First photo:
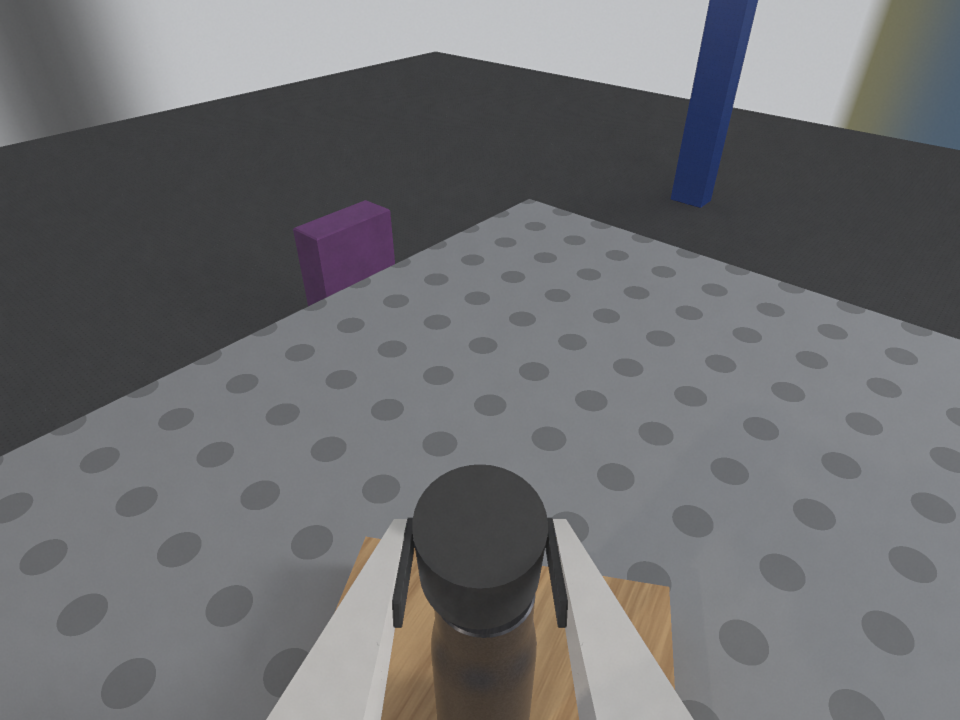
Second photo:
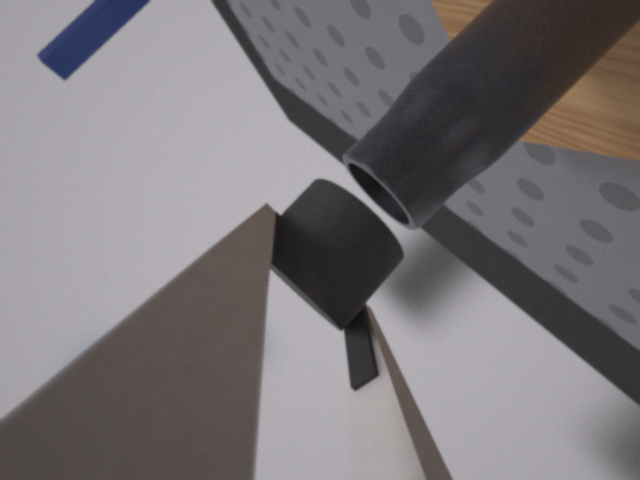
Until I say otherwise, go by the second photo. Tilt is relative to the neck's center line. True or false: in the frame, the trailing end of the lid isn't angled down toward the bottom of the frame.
False
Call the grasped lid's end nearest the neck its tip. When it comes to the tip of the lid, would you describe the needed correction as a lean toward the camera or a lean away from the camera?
Toward
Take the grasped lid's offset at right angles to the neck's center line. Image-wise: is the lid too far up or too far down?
Too far down
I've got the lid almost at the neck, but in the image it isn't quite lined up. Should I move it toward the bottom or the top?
top
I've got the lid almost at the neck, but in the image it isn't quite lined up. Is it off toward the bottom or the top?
bottom
